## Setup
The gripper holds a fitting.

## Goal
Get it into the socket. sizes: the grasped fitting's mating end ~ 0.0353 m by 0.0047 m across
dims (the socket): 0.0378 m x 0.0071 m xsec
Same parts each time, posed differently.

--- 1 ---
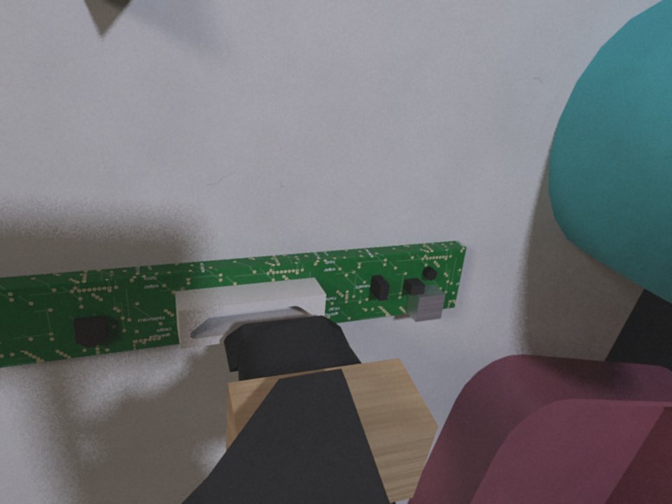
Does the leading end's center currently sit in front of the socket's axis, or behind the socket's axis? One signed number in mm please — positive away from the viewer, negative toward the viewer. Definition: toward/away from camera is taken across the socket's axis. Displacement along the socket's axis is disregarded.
2.5

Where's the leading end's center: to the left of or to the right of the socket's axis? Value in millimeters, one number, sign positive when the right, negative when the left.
7.0

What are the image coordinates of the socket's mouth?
(255,320)

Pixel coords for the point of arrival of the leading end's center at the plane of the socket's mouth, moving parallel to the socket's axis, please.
(280,317)

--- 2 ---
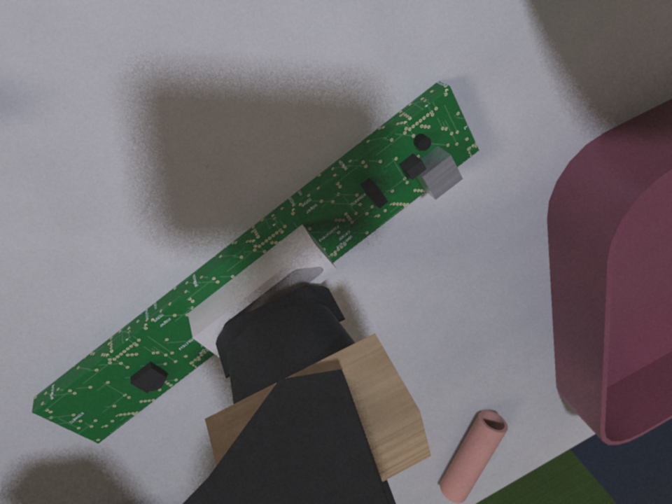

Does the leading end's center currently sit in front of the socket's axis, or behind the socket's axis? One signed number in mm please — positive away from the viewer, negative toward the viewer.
-0.5

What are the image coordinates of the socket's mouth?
(266,303)

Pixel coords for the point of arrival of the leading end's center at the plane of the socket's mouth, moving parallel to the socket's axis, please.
(266,302)

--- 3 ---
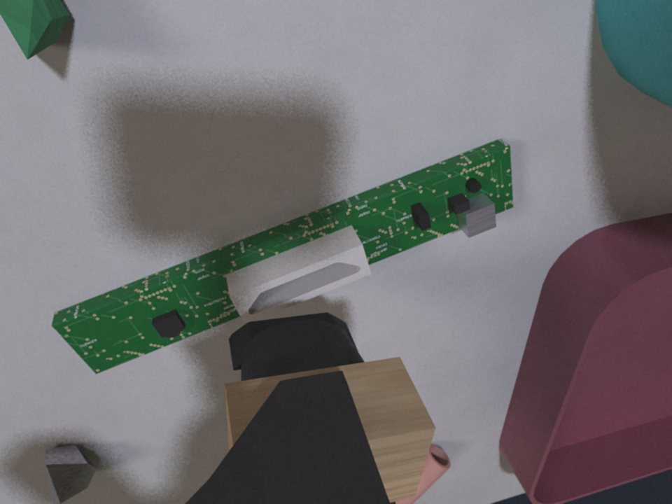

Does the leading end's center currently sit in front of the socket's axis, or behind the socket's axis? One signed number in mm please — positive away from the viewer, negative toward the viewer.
1.7

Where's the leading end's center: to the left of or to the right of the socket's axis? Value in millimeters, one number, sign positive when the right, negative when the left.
-7.6

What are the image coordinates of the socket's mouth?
(302,285)

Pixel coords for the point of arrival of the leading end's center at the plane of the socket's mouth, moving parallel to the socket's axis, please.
(281,296)
